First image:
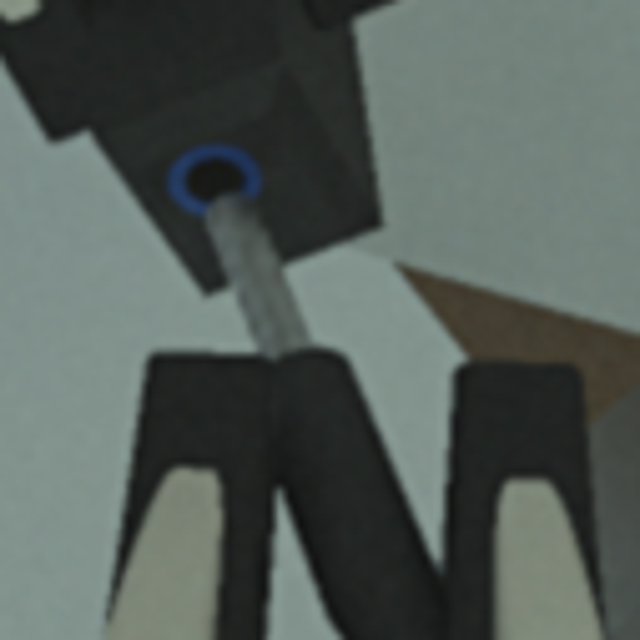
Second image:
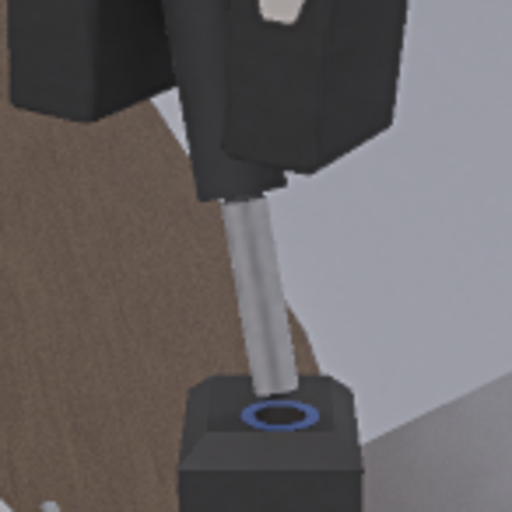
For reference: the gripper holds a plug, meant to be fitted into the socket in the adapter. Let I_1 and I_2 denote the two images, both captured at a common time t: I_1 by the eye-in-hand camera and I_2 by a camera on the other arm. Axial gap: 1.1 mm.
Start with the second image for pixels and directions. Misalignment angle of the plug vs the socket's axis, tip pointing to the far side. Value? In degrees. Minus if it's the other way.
-11

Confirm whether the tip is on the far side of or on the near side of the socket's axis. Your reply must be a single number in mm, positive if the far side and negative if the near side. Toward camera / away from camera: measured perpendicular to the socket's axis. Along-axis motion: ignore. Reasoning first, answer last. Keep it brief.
The second image: tip at [277, 395], socket at [280, 415]
The first image: tip at [229, 206], socket at [214, 180]
Let g be the gap along the axis, d the offset away from the second image's camera, and s the offset to the right in the second image
s ≈ -0.2 mm
In the second image it looks 1.8 mm out along the axis: 0.92 g + 0.38 d = 1.8
In the first image it looks 2.0 mm out along the axis: 0.64 g + 0.7 d + 0.31 s = 2.0
Solving: g = 1.2 mm, d = 1.9 mm
Final answer: 1.9

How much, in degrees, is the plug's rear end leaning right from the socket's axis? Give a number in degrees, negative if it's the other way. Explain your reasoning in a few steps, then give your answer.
Tip at [277, 395]
30 mm back along its center line: [217, 50]
If it were straight, that would be at [278, 48]
The difference has a component of 62.0 px left
At about 12.21 px/mm, that's 62.0 / 12.21 = 5.1 mm
Its rear end leans asin(5.1 / 30) = 10° that way, so its tip points right
Final answer: -10
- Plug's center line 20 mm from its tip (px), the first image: [308, 406]
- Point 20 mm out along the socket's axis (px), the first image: [225, 369]
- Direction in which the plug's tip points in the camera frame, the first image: [-0.31, -0.70, 0.64]
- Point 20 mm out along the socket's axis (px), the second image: [280, 191]
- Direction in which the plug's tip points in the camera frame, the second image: [0.17, 0.95, 0.26]
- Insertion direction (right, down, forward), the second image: [0.00, 0.90, 0.44]
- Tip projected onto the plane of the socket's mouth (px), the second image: [277, 407]
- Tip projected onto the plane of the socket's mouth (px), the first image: [228, 196]
